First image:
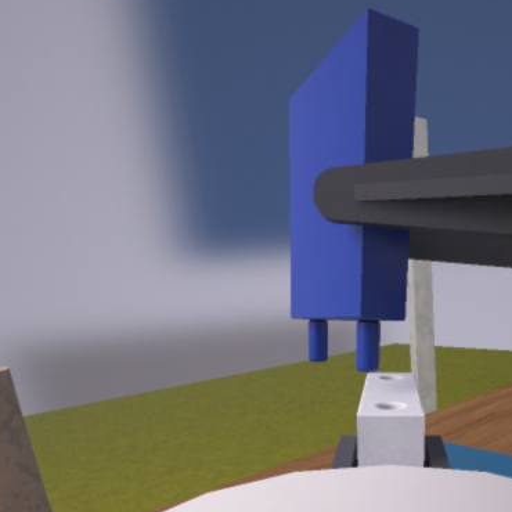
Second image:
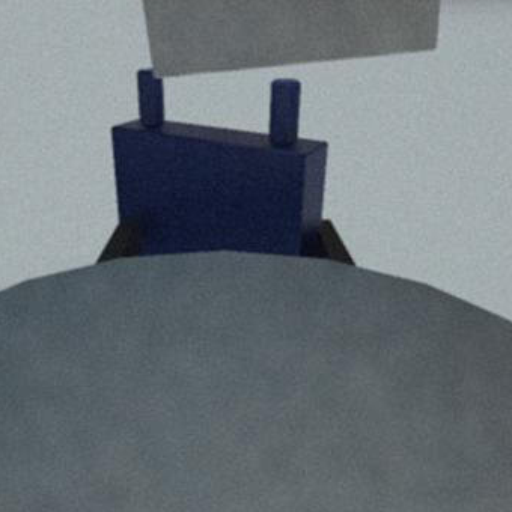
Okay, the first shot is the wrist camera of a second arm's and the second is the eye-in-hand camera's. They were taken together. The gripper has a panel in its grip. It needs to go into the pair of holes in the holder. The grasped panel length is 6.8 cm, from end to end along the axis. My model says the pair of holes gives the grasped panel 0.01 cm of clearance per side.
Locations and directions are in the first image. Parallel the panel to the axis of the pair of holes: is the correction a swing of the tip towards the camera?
No

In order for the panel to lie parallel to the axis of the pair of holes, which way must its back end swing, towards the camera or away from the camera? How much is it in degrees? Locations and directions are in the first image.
Towards, 5°

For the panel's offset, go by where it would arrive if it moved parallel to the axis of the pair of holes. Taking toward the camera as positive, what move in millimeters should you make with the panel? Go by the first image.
14 mm

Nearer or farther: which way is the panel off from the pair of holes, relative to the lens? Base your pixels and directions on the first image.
Farther

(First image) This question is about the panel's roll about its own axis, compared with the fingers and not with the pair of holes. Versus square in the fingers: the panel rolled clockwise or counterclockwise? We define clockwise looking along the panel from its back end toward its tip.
Counterclockwise

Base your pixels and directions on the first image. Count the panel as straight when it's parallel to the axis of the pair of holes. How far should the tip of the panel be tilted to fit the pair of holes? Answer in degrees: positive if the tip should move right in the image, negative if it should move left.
+3°

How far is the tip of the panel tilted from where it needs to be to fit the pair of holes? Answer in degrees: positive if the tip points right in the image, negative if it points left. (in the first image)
-3°

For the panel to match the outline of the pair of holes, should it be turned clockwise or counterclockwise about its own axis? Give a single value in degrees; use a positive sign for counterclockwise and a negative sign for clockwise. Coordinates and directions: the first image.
-30
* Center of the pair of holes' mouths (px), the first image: (390,389)
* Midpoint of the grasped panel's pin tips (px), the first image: (340,365)
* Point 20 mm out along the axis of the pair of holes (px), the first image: (390,302)
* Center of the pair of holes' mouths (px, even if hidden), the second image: (288,59)
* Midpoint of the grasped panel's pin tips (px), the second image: (213,74)
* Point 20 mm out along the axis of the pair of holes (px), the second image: (292,170)
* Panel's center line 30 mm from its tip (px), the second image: (213,215)
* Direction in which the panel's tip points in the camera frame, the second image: [0.00, -0.91, -0.41]
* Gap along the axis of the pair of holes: 3 mm
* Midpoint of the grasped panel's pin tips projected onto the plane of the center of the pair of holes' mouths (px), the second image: (211,56)
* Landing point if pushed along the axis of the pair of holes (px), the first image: (340,378)

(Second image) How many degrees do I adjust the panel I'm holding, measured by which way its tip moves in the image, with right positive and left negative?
-5°
